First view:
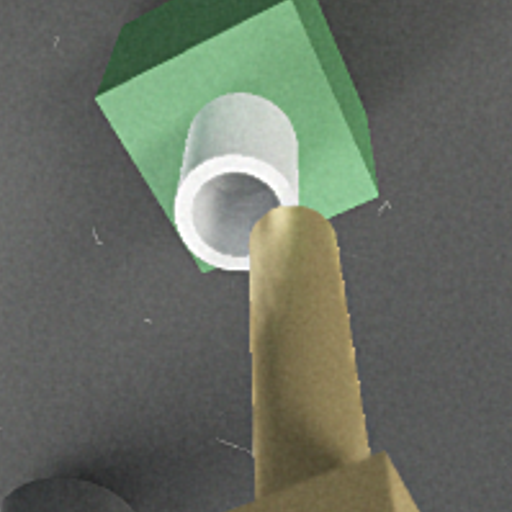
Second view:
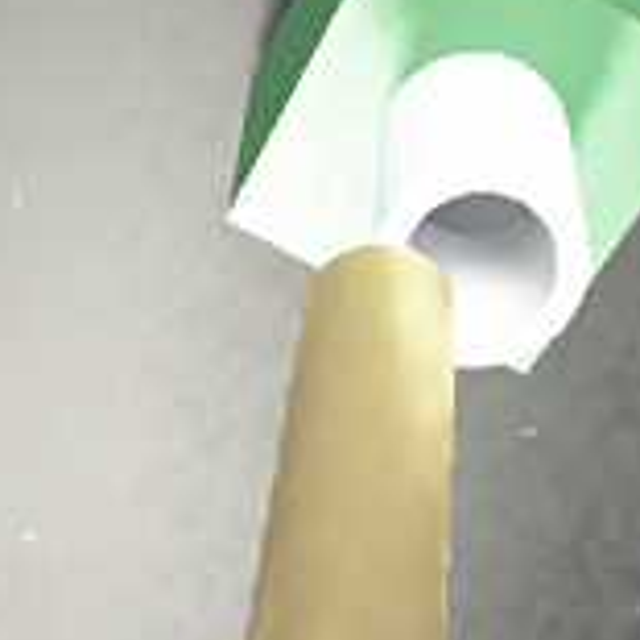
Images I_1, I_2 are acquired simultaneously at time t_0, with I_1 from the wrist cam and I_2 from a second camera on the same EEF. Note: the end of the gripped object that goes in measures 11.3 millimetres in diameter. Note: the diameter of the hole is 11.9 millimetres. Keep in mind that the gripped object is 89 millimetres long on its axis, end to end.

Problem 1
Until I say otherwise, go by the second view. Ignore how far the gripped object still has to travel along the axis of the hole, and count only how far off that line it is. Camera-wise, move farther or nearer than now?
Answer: Nearer
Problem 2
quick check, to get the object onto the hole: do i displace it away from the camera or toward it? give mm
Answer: toward the camera, 1.7 mm
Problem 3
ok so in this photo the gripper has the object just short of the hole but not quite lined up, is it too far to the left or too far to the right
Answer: too far to the left
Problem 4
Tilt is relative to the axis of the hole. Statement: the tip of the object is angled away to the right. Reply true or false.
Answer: true
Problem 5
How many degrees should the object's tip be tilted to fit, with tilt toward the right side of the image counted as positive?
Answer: -2°
